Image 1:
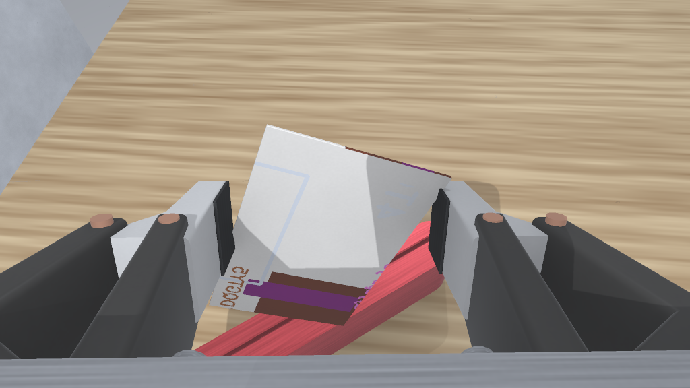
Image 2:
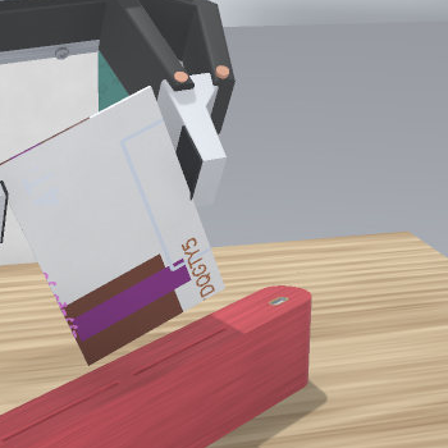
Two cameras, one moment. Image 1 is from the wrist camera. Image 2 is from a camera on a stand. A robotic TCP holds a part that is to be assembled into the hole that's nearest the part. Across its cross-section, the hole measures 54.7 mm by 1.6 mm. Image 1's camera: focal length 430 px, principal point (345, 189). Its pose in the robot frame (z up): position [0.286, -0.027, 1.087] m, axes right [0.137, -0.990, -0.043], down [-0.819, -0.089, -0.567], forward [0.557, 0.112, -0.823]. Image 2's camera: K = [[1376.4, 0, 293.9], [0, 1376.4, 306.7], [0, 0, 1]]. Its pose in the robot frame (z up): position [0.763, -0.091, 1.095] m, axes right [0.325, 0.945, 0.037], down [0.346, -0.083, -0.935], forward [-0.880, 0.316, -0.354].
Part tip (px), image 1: (279, 315)
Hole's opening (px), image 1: (255, 338)
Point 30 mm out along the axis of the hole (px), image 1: (237, 314)
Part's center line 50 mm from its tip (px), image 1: (321, 236)
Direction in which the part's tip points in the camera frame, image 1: [-0.37, 0.69, 0.62]
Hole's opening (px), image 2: (182, 349)
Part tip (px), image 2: (157, 326)
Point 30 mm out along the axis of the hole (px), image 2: (182, 269)
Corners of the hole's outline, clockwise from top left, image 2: (132, 373), (224, 327), (227, 328), (136, 374)
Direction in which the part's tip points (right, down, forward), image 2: [0.23, 0.71, 0.67]
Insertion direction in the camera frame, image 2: [-0.04, 0.93, 0.35]
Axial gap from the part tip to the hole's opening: 12.4 mm
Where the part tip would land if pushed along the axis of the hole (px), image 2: (157, 359)
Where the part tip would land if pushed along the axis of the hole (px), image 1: (284, 324)
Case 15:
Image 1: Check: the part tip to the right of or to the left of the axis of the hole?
Right
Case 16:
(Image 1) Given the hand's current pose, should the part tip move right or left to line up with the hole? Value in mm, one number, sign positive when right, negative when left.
-11.3
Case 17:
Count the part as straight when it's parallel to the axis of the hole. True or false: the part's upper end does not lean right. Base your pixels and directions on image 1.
false
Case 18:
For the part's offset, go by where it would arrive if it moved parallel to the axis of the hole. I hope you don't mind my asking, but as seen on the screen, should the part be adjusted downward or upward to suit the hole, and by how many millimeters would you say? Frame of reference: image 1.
Downward, 5.3 mm
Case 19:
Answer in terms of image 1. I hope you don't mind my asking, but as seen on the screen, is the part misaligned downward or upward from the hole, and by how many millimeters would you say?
Upward, 5.3 mm
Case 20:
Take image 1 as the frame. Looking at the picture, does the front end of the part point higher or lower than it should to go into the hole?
lower
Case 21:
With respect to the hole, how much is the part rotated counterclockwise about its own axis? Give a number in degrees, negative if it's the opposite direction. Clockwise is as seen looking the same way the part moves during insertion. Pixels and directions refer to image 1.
-30
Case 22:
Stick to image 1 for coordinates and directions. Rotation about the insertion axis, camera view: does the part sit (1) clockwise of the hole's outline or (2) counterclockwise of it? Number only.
1
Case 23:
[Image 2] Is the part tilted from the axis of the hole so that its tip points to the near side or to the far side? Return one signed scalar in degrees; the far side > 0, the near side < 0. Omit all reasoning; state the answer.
+22
